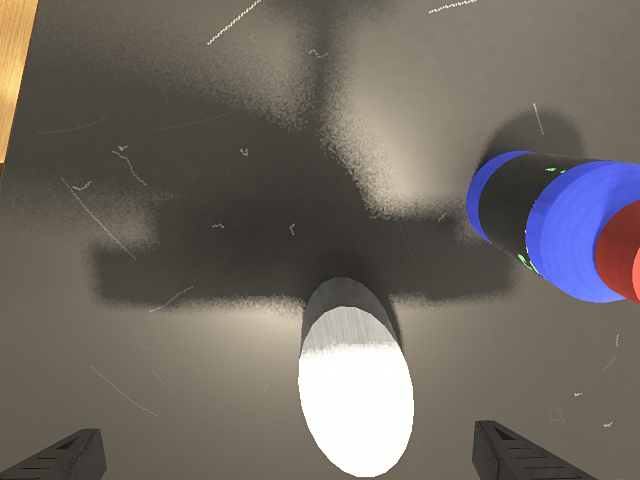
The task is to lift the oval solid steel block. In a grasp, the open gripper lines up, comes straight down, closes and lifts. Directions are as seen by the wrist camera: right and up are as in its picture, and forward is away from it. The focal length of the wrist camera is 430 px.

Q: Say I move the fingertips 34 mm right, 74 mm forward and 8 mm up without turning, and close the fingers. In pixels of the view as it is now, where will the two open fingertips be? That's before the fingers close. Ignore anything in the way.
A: [255, 355] and [489, 350]

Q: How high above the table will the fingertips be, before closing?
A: 8 mm

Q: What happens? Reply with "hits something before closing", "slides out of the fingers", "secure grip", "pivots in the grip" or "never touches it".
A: secure grip
